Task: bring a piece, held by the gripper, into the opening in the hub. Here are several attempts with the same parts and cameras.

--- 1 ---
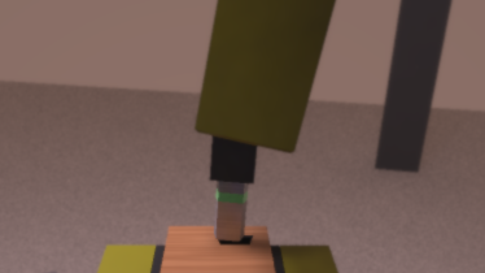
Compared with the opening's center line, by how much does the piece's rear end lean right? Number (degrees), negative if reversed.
3
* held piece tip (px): x=228, y=237
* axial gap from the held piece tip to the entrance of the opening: 0.6 mm

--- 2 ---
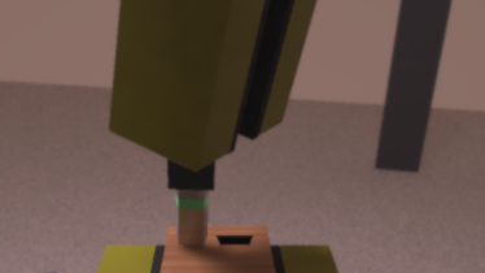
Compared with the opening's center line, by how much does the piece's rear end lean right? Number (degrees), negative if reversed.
2
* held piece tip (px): x=191, y=241
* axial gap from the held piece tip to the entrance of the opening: 1.3 mm

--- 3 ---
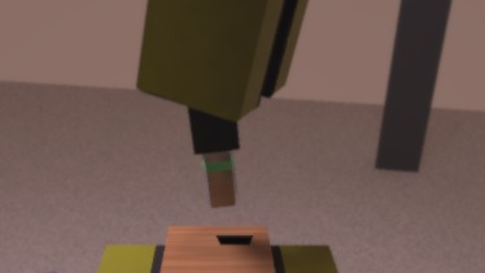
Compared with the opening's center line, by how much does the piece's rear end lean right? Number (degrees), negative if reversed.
-6
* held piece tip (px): x=223, y=203
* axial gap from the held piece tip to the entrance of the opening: 8.6 mm

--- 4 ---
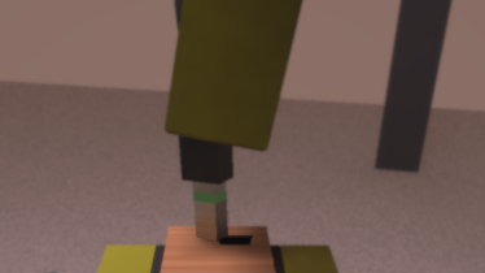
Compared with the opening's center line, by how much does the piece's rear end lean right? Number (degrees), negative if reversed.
-3
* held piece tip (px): x=210, y=236
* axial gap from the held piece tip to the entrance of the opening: 0.9 mm

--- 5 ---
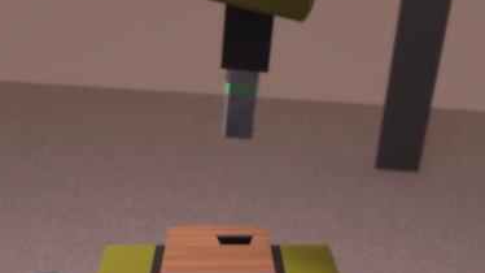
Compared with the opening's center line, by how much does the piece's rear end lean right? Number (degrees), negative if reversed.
4
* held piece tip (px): x=237, y=137
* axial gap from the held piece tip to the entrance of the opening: 24.1 mm
